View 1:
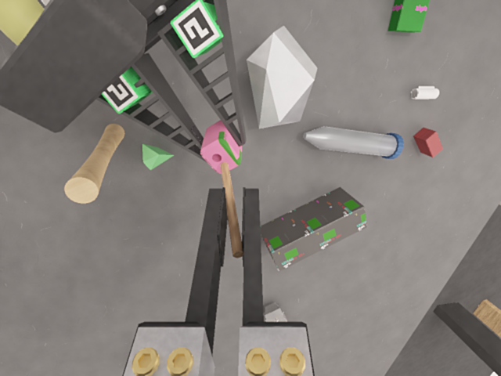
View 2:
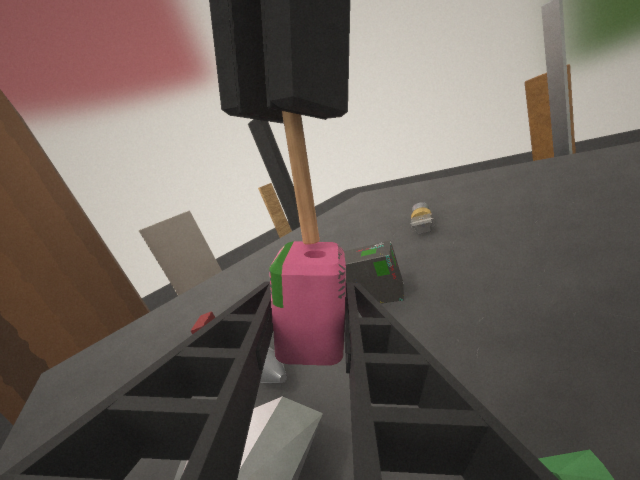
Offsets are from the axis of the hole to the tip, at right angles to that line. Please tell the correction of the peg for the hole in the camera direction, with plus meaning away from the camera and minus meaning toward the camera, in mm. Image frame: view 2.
-5.4 mm

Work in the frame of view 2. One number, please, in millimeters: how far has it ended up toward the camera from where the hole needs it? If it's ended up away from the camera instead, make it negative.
-5.4 mm

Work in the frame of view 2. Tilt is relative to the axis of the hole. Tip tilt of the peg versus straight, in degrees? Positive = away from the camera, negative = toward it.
-5.2°

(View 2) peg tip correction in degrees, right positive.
-7.8

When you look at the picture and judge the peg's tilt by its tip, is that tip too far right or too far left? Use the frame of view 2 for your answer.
The tip is too far right.

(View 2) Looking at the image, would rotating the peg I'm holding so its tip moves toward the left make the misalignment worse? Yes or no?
No

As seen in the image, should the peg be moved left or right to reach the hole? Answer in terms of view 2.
Right

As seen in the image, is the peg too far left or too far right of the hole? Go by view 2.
Too far left

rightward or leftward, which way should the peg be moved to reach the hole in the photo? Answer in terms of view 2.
rightward
